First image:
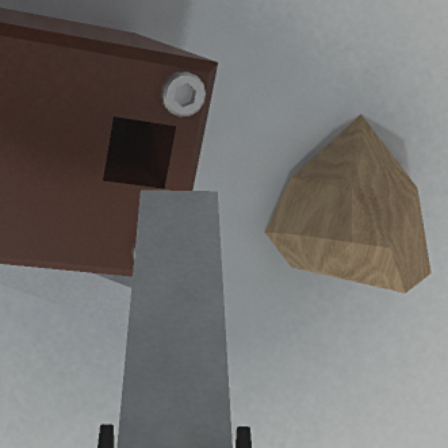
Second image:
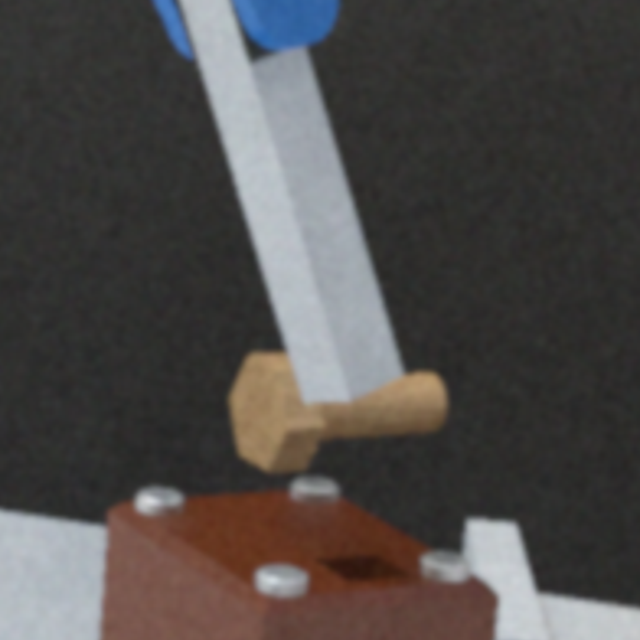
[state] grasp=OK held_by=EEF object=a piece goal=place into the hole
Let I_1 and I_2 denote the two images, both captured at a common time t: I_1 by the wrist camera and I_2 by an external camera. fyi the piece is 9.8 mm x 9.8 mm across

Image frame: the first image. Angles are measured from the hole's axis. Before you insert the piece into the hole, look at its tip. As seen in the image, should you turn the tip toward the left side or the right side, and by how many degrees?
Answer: The left side, 15 degrees

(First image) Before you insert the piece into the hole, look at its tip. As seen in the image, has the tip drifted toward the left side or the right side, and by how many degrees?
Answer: The right side, 15 degrees

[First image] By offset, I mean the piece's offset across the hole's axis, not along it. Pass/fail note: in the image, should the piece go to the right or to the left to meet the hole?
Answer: To the right

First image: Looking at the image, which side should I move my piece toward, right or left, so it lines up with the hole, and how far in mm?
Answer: Right, 0.7 mm

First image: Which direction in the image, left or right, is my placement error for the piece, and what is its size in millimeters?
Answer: Left, 0.7 mm

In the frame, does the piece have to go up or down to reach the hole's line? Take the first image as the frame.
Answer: It has to go up in the frame.

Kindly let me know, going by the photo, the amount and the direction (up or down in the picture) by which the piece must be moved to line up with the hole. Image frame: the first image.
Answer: Up, 4.0 mm

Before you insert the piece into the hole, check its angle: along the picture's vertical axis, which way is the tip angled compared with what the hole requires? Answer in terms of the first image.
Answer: Up

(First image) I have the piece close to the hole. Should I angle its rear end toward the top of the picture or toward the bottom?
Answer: Top

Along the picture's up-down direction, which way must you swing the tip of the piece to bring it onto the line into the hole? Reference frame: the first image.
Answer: Downward

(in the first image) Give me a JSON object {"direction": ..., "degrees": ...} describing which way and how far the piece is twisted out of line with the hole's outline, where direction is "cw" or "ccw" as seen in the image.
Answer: {"direction": "ccw", "degrees": 12}

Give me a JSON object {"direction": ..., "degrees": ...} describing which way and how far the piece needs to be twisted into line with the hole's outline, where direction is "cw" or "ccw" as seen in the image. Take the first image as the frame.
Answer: {"direction": "cw", "degrees": 12}

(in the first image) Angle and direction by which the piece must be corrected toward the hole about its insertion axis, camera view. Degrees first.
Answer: 12° clockwise
